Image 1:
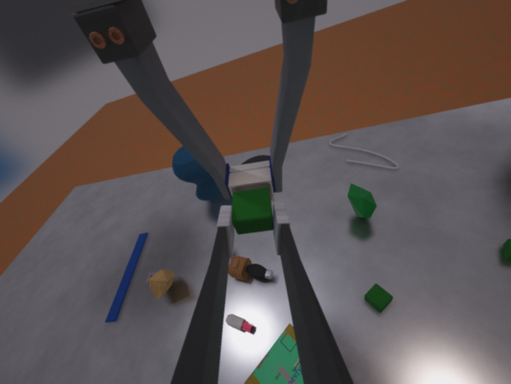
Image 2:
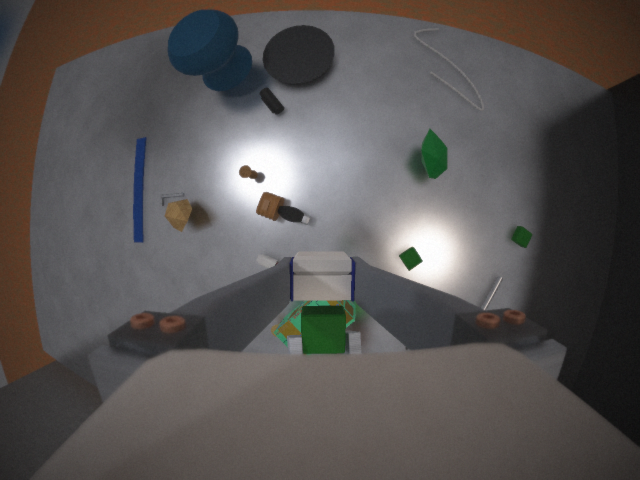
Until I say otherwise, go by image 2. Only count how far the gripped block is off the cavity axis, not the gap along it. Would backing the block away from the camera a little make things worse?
No
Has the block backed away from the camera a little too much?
No
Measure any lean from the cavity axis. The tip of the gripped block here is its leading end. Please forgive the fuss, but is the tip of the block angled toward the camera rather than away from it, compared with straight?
Yes
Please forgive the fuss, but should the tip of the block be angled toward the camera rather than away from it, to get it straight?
No
